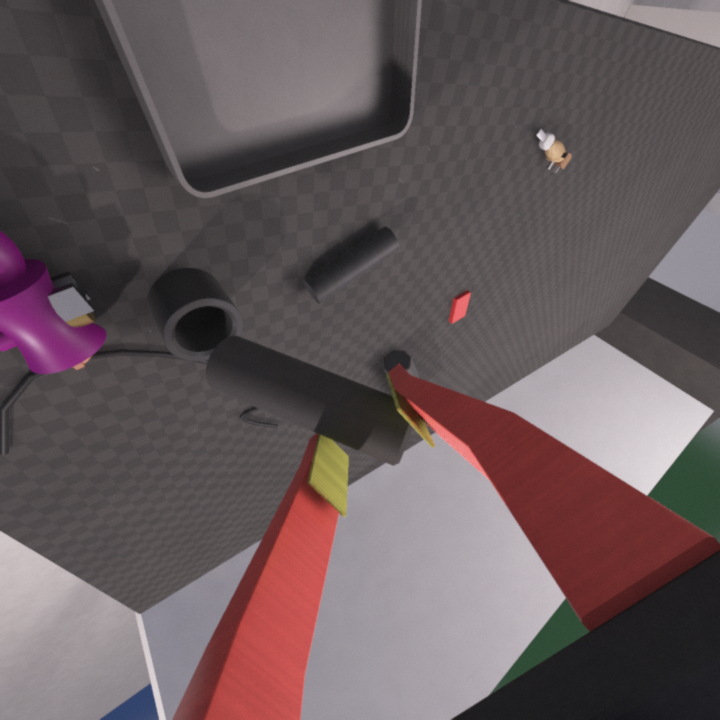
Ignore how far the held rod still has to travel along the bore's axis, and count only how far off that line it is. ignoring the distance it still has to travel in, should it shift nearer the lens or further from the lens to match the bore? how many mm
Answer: further from the lens, 5.2 mm

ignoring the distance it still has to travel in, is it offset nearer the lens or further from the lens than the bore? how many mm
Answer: nearer the lens, 5.2 mm

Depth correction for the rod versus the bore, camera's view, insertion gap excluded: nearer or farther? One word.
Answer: farther

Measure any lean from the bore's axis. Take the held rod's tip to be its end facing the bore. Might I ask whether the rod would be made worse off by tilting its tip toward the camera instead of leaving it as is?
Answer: Yes

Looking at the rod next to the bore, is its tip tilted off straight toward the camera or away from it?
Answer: Its tip is tilted off toward the camera.

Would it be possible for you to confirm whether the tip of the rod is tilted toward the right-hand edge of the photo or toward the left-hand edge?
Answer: It is tilted toward the left-hand edge.
